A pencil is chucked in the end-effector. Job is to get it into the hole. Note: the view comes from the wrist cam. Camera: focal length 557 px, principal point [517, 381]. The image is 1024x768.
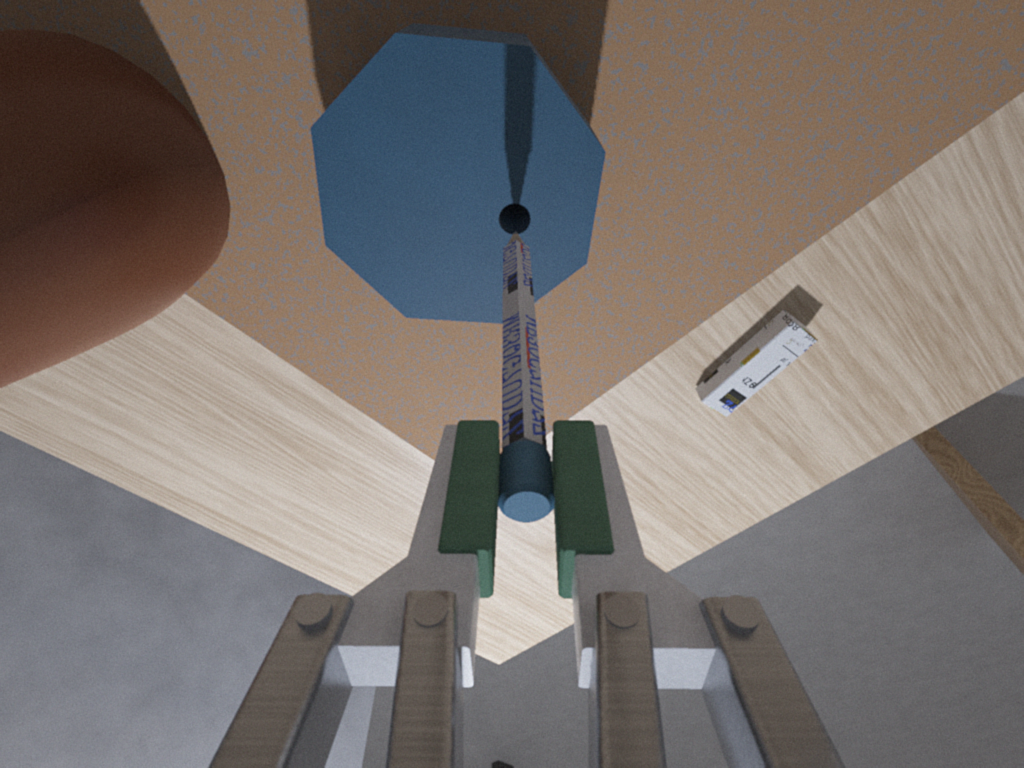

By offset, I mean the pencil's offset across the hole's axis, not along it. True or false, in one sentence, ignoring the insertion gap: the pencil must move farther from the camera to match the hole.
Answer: False, it must not move farther from the camera.
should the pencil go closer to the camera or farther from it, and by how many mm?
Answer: closer to the camera, 3.7 mm
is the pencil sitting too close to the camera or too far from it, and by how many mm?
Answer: too far from the camera, 3.7 mm
